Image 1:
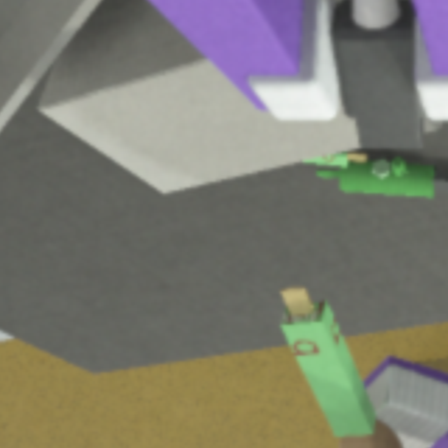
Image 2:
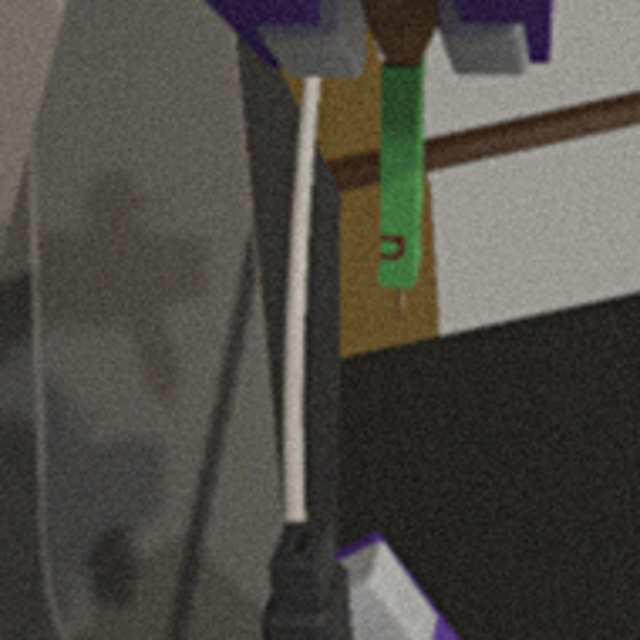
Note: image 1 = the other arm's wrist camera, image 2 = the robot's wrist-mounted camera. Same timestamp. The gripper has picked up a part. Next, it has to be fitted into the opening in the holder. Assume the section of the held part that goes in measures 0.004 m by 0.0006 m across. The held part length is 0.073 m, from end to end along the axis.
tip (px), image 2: [399, 309]
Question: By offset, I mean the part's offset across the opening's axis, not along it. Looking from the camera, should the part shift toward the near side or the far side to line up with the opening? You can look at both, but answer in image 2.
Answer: Near side
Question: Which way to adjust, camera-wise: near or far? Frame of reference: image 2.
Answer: Near.
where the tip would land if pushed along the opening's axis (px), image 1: [265, 189]
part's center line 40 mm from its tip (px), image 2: [404, 40]
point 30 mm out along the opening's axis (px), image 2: [281, 331]
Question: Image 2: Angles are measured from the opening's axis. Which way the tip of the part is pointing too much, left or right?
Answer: It points too much to the left.
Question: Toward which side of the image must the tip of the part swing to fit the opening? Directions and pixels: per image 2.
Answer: Right
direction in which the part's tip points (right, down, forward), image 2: [-0.09, 0.88, 0.47]
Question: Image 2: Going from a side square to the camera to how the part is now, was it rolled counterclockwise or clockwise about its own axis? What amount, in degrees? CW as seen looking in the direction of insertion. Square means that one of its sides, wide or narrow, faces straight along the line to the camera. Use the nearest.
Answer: Can't tell exactly from this view: somewhere between 33° clockwise and 10° counterclockwise. A closer look or another angle would help.
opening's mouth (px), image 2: [300, 541]
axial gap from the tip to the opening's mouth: 24.3 mm
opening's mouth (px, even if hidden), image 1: [392, 135]
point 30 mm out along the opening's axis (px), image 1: [408, 257]
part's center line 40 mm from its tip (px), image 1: [358, 431]
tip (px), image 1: [292, 288]
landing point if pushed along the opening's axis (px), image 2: [409, 464]
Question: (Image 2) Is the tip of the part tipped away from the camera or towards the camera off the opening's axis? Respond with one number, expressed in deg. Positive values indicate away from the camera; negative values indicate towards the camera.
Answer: 11
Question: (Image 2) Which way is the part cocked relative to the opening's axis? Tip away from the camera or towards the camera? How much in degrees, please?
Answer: away, 11°
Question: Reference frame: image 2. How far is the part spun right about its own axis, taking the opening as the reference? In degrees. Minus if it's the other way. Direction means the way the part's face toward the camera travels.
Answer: 2
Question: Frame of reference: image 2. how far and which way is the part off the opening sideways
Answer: 15.1 mm right
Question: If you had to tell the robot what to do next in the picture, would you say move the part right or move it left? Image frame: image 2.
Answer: I'd say move it left.
